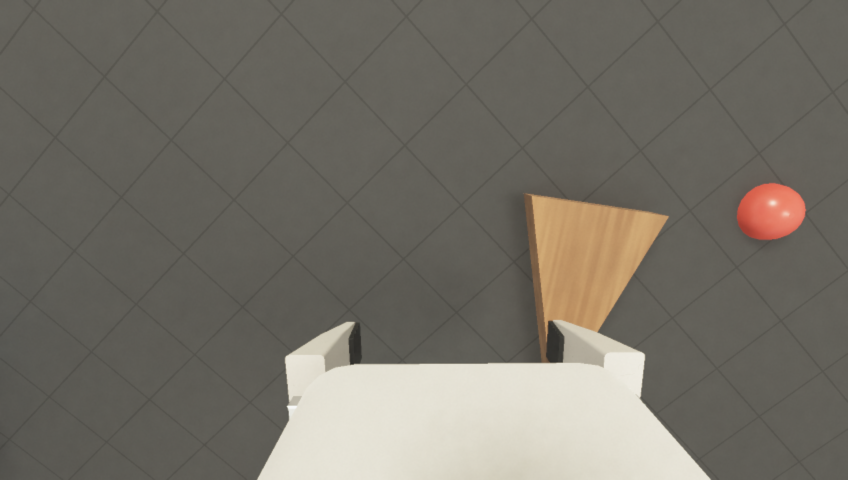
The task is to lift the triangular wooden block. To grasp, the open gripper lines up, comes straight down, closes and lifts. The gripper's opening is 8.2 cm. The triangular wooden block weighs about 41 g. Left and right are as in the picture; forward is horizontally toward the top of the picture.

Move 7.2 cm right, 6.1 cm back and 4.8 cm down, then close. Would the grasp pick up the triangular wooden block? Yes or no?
Yes
